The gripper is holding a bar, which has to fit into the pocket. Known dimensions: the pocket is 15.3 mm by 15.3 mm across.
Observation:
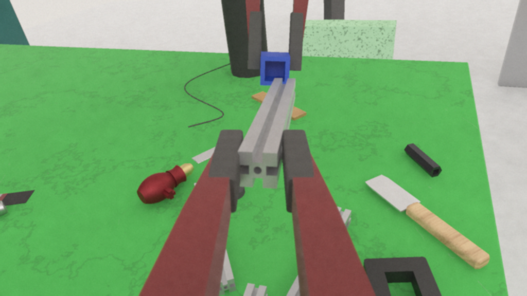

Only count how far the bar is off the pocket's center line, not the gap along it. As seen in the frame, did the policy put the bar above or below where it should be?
Below

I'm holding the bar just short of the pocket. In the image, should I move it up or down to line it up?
up

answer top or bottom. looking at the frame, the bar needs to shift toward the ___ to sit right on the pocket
top

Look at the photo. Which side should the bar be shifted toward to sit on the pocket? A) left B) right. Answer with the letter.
A

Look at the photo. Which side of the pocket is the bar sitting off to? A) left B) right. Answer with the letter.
B

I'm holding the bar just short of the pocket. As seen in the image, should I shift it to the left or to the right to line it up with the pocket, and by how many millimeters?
To the left, 7.0 mm

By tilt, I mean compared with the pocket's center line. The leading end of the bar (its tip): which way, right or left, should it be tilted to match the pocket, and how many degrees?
Left, 7.0°

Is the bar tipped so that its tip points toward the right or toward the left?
Its tip points toward the right.

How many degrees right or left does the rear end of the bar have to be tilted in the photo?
7.0° right.
